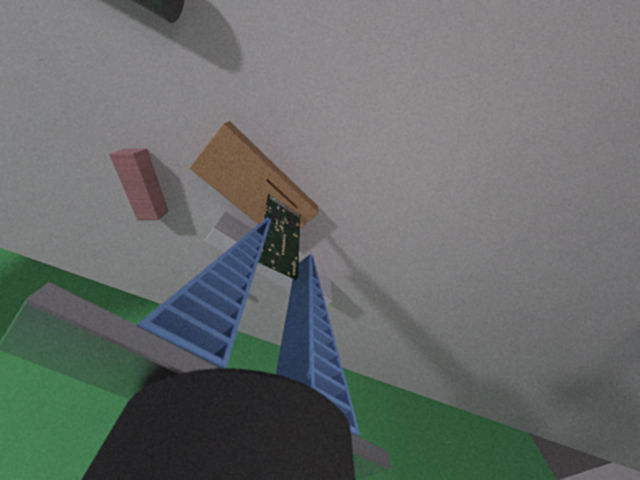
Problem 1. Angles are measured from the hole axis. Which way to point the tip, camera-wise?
Away from the camera.

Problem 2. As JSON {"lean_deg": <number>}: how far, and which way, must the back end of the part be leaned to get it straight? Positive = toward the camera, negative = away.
{"lean_deg": 19}

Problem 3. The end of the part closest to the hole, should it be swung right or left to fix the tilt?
It should be swung right.

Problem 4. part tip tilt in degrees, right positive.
-8

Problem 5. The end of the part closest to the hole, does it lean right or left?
It leans left.

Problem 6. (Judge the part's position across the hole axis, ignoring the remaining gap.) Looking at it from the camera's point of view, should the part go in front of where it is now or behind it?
front

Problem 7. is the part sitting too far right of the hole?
yes

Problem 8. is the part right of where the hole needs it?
yes
